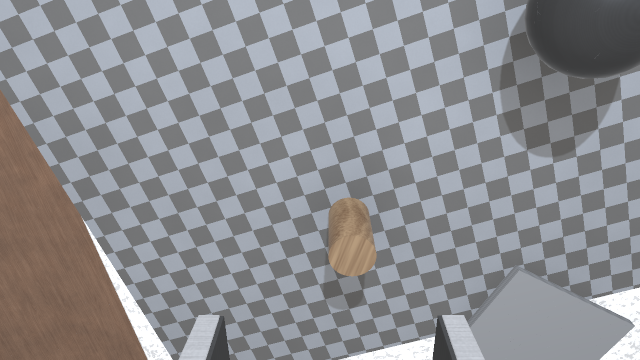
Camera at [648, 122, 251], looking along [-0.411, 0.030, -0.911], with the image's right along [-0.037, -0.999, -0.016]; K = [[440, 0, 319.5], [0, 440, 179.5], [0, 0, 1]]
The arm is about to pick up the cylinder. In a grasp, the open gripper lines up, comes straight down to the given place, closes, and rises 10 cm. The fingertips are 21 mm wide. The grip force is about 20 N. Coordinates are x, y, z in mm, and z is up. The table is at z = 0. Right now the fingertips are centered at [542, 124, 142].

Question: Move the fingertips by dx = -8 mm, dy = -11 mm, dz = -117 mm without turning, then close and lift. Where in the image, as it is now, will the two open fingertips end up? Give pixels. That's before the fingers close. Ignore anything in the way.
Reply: [289, 199] and [406, 198]

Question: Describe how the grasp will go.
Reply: The fingers miss it, and close on air.

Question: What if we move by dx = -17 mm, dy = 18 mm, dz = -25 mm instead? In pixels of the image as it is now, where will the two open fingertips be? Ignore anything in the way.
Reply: [199, 326] and [370, 326]

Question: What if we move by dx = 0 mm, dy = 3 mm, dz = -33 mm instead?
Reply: [236, 277] and [406, 277]

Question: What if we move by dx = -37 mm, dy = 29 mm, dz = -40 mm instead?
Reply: [193, 338] and [343, 338]

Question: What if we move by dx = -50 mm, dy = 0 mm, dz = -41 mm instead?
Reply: [259, 355] and [406, 355]

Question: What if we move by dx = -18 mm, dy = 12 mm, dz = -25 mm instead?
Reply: [216, 329] and [386, 329]
